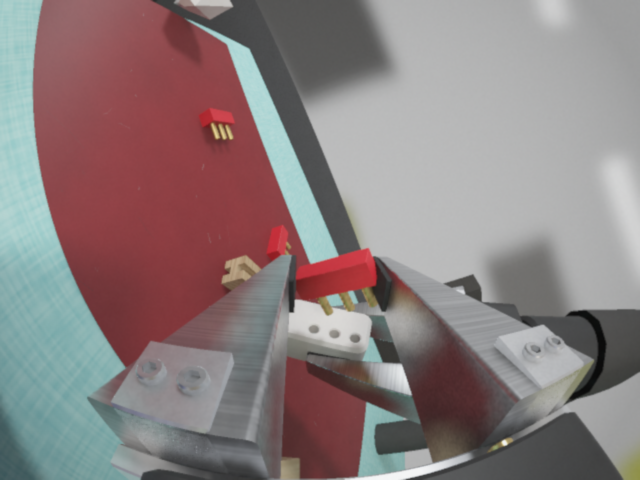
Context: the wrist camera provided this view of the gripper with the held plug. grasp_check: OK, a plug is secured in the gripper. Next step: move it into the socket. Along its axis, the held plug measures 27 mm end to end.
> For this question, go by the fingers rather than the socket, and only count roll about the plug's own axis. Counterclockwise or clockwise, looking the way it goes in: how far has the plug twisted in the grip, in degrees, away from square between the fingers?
clockwise, 19 degrees
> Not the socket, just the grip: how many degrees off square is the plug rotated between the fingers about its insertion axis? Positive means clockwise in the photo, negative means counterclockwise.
19°
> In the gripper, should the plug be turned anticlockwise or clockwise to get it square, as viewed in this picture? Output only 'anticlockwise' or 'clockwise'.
anticlockwise
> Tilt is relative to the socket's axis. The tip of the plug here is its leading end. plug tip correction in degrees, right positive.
-30
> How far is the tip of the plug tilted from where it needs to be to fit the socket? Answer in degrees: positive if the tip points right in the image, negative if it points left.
+30°
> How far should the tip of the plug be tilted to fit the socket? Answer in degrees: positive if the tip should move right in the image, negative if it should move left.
-30°
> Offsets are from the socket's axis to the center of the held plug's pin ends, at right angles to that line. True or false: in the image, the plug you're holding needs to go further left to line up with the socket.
True
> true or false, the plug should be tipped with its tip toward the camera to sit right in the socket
false
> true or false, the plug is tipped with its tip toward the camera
true
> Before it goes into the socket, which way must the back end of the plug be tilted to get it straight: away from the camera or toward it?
The back end must be tilted 9° toward the camera.
